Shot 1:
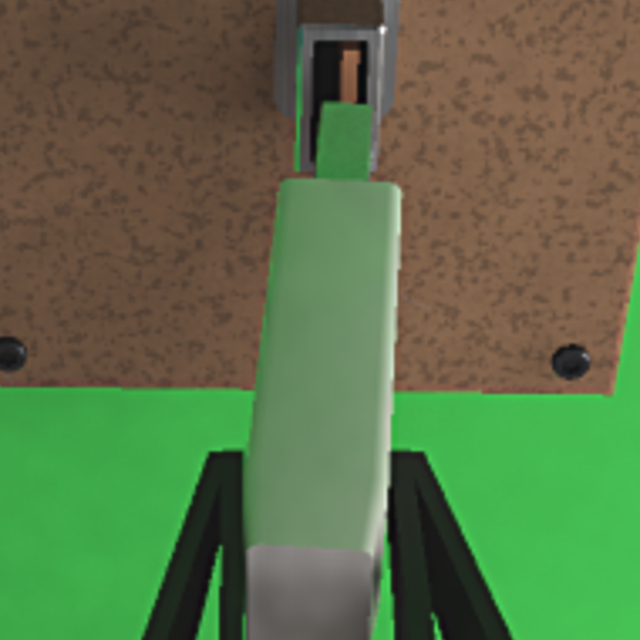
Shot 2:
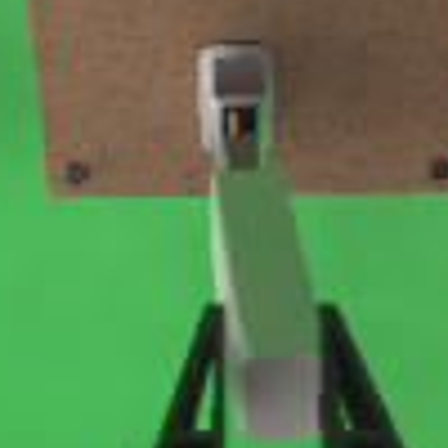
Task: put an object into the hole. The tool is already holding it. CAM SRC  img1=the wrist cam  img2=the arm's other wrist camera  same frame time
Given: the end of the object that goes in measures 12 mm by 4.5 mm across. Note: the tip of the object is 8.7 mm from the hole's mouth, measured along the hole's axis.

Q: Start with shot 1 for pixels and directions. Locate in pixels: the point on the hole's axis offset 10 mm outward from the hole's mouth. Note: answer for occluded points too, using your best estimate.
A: (340, 164)

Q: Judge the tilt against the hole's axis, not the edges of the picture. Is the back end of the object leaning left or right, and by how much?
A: Left, 4°

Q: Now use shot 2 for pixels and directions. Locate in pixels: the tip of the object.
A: (237, 170)

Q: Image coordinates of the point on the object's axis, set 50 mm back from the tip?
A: (279, 388)

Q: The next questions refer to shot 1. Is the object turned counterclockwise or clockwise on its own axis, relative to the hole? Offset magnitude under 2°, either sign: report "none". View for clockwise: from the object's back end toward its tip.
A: none

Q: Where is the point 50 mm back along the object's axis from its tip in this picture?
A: (309, 589)

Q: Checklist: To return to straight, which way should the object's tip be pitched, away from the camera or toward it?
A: The tip should be pitched 3° away from the camera.

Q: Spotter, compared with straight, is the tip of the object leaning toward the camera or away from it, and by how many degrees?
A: Toward the camera, 3°

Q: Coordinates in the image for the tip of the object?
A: (345, 161)

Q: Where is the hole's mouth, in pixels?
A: (338, 103)

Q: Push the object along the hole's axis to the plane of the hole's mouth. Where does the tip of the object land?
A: (343, 109)

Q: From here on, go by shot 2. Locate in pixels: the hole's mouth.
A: (238, 142)

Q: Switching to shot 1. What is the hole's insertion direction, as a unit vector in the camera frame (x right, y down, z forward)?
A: [0.02, -0.68, 0.73]

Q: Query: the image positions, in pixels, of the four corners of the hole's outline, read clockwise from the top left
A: (312, 39), (369, 40), (363, 163), (309, 163)

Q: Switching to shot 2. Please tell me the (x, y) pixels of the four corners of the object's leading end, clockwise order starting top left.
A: (222, 133), (253, 132), (252, 205), (222, 206)

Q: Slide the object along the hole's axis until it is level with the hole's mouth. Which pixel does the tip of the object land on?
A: (236, 139)

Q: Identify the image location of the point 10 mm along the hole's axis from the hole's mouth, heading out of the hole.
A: (241, 178)
